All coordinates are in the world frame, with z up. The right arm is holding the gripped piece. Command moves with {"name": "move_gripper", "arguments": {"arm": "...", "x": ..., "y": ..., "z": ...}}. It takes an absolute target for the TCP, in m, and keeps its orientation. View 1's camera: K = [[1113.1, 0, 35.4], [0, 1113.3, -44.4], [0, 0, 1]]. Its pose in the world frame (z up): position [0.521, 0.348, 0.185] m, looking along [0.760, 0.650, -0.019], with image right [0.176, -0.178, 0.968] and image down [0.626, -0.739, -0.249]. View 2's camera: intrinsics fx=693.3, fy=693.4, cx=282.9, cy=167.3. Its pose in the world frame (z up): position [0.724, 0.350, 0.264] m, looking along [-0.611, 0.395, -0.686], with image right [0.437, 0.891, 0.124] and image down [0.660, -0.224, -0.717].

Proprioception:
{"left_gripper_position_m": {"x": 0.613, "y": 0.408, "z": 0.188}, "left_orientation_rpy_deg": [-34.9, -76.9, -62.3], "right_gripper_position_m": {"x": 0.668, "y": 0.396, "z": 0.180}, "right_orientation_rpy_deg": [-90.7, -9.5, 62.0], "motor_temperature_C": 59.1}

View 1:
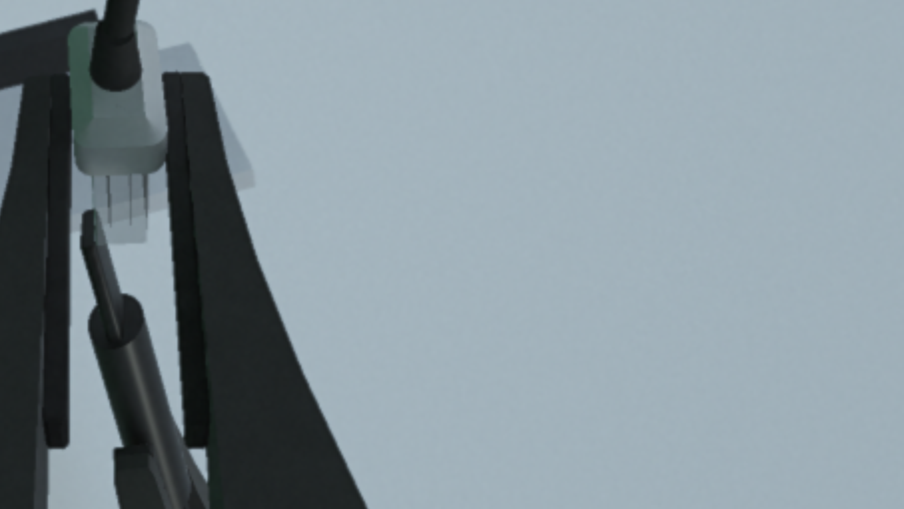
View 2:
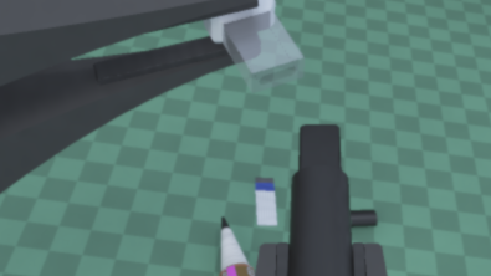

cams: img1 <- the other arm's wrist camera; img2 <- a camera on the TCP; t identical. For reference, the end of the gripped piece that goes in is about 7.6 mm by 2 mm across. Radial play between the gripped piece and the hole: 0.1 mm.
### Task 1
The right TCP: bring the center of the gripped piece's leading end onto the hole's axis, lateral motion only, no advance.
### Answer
{"name": "move_gripper", "arguments": {"arm": "right", "x": 0.668, "y": 0.393, "z": 0.183}}
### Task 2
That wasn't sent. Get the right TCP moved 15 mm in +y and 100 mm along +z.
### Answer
{"name": "move_gripper", "arguments": {"arm": "right", "x": 0.668, "y": 0.411, "z": 0.280}}
